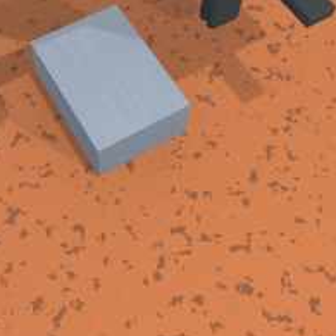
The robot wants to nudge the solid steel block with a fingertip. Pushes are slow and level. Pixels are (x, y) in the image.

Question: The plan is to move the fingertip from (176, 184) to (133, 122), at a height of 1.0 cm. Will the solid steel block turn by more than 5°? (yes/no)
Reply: no
